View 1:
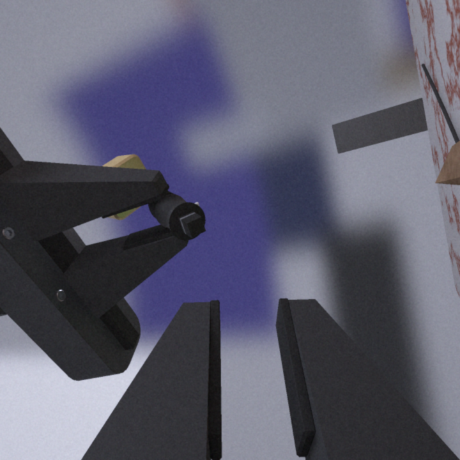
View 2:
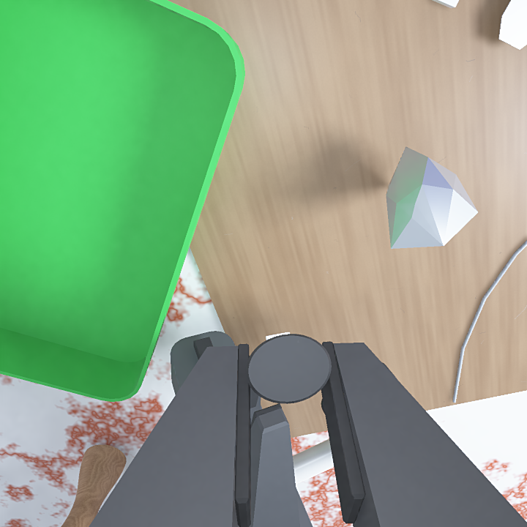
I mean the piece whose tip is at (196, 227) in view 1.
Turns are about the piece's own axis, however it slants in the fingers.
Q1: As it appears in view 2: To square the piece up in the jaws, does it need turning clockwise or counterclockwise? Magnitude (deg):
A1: Clockwise, 8 degrees
